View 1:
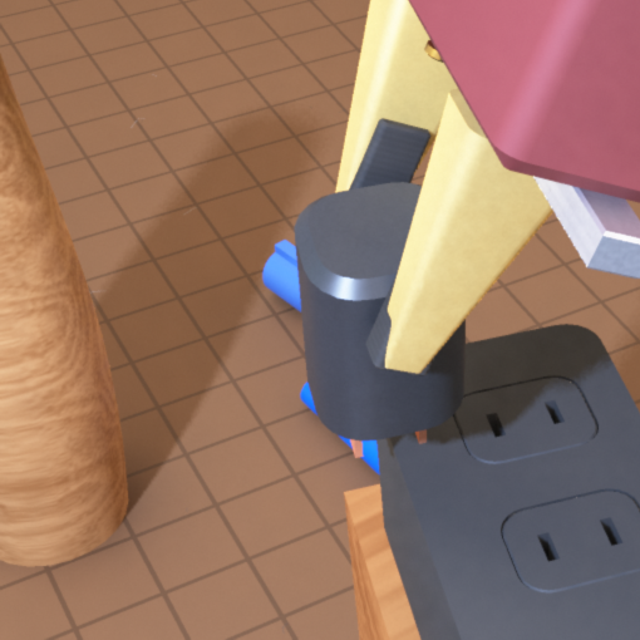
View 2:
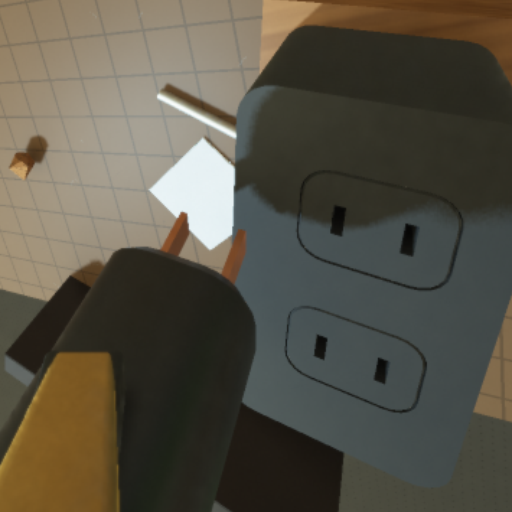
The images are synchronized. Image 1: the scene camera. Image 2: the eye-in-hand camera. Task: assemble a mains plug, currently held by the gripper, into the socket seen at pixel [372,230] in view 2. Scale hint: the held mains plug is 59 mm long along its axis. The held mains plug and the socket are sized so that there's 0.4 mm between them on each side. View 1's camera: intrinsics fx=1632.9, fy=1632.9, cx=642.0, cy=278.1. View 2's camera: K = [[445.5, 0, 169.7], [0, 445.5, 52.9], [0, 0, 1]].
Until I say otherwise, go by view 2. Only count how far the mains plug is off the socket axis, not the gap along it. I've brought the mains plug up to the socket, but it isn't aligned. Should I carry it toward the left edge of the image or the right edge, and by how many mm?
The right edge, 28.7 mm
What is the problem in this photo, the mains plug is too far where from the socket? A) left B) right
A
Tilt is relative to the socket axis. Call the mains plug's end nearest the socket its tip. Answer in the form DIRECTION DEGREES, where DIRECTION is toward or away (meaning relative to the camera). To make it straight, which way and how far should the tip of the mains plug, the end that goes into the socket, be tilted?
away 9
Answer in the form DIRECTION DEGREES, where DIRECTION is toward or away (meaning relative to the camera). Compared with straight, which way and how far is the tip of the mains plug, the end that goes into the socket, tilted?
toward 9
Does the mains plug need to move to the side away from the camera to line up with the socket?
No
